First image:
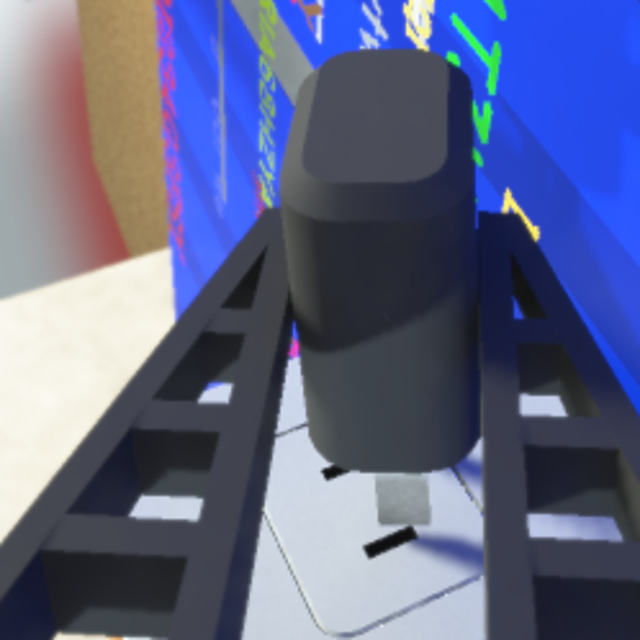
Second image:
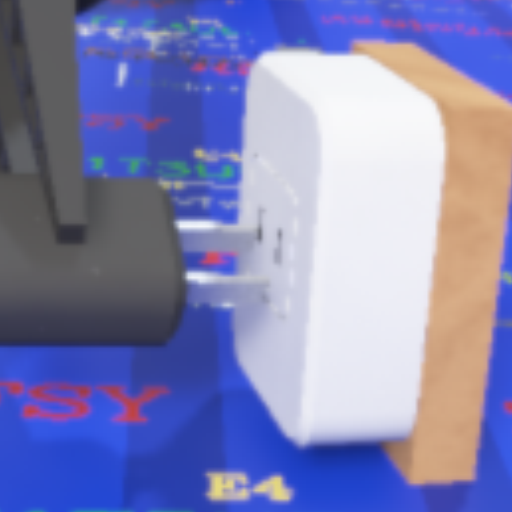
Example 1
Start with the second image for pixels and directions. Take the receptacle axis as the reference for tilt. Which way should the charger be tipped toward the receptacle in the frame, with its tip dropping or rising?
rising
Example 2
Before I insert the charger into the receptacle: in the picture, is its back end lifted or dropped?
Lifted
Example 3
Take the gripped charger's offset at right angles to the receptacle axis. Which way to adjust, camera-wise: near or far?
Near.
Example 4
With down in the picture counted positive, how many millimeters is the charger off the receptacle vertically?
5 mm
